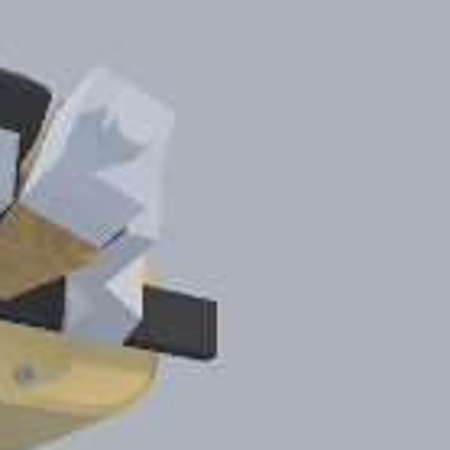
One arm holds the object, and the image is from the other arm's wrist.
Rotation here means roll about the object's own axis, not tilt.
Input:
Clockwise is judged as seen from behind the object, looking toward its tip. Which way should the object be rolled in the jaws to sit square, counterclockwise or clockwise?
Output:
clockwise
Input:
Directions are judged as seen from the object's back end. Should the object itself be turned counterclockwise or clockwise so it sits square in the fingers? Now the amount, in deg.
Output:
clockwise, 17°
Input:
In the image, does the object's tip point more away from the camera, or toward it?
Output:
toward
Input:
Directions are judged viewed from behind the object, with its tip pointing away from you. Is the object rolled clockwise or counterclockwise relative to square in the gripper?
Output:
counterclockwise
